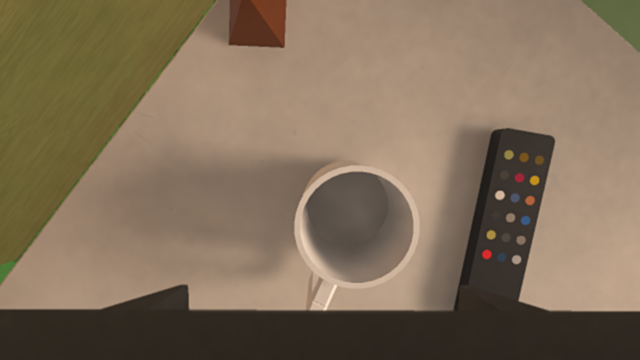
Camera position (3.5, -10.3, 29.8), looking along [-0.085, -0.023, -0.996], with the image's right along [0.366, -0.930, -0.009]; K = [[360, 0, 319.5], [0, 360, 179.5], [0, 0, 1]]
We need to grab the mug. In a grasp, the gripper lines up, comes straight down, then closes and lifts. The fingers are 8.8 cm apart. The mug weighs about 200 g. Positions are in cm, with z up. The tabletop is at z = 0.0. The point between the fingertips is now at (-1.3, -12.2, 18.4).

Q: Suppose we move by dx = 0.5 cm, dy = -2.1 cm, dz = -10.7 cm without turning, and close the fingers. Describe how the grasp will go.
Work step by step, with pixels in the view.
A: Open fingertips: (287, 235) and (428, 235)
Their height above the table: 7.7 cm
Way in: clear.
The fingers overlap it by 1.1 cm from their tips.
Width at the pads: 7.2 cm
Once gripped, the pads press on it head-on.
Weight: about 200 g
Center of mass: (347, 220), 0.3 cm horizontally from the middle of where it's gripped
The pads can hold that.
Answer: It's held firmly, and lifts cleanly.
